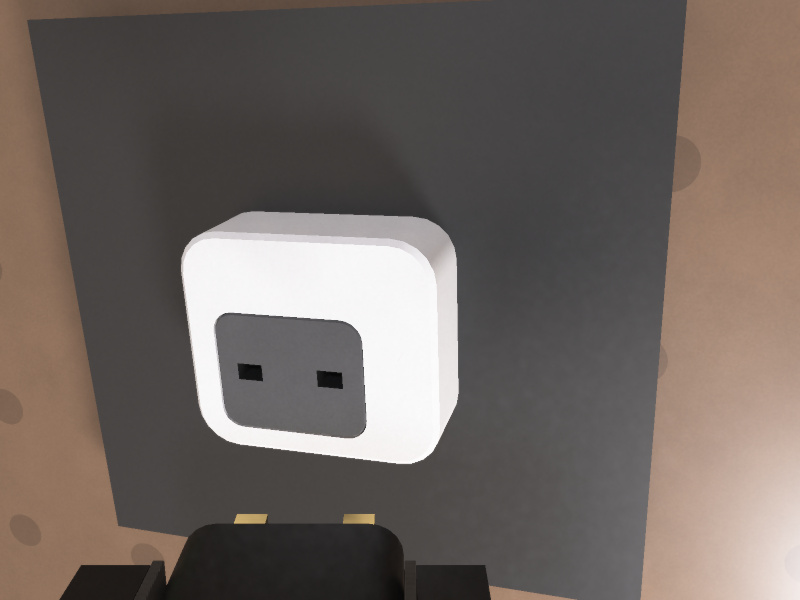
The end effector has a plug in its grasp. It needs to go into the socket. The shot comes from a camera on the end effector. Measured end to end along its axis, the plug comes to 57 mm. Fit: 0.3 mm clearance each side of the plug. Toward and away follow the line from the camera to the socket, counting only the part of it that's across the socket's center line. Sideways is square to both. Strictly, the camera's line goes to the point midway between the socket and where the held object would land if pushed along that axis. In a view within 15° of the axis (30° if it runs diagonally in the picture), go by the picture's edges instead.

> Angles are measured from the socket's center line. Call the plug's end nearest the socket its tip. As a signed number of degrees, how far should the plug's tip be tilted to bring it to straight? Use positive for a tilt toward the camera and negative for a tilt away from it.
+13°
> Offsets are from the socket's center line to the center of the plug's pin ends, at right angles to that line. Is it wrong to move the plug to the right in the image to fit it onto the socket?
Yes
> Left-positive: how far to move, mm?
23.9 mm
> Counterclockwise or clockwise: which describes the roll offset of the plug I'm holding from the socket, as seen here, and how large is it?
Clockwise, 2°.
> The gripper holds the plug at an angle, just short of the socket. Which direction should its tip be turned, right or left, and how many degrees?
Right, 11 degrees
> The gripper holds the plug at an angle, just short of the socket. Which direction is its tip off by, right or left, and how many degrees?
Left, 11 degrees
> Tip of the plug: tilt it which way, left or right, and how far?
11° to the right
